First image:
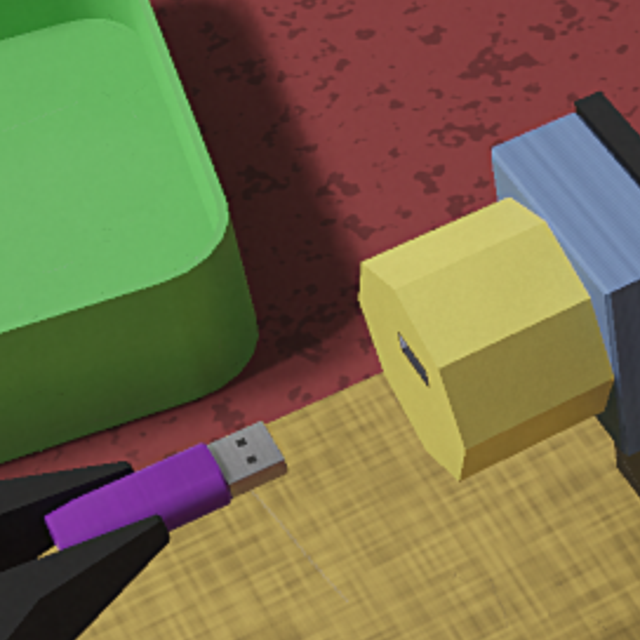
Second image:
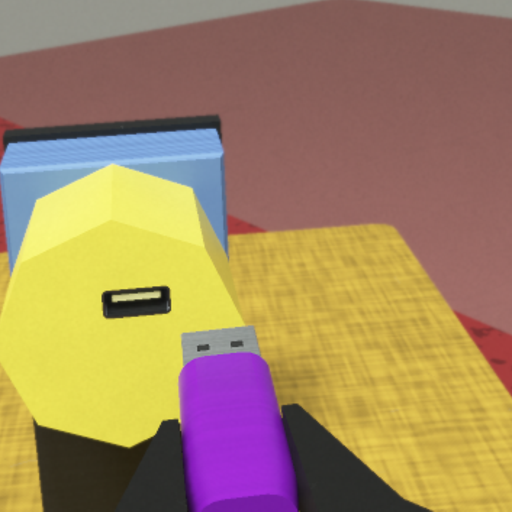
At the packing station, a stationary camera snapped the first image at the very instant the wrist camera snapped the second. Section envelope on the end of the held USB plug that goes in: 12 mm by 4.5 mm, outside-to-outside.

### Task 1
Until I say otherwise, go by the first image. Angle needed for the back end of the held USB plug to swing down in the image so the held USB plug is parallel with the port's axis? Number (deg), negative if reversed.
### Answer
+0.8
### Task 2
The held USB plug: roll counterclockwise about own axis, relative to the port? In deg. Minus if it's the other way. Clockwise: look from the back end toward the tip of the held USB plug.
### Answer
+1.7
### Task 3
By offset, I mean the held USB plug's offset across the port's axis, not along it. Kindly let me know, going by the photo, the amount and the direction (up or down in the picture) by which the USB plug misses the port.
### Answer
Down, 4.0 mm
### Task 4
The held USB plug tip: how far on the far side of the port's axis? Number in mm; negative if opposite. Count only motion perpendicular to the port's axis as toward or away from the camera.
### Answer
-15.8
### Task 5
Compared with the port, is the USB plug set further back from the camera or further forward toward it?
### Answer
Further forward
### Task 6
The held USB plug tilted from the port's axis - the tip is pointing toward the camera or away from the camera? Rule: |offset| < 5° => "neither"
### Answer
neither
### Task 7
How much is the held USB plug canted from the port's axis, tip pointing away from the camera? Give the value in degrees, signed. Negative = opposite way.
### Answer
-0.9
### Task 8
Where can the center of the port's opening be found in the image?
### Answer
(413, 360)
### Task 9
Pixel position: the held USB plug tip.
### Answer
(275, 446)
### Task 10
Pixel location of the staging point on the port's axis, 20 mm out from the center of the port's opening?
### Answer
(325, 401)
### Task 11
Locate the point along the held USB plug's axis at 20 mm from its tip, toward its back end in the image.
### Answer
(179, 489)
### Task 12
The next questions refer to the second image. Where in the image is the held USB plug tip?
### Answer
(218, 340)
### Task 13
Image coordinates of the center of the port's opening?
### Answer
(136, 302)
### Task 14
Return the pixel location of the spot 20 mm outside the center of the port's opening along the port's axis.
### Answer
(138, 352)
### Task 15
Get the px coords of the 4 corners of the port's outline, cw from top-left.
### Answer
(103, 293), (167, 287), (168, 311), (105, 316)
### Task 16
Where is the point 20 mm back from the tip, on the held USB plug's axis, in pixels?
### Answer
(229, 410)
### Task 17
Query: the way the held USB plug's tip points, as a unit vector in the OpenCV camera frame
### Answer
[-0.09, -0.24, 0.97]
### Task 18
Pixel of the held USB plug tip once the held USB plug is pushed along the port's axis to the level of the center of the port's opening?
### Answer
(201, 253)
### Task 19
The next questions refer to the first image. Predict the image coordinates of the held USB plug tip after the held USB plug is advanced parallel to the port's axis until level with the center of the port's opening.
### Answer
(437, 370)
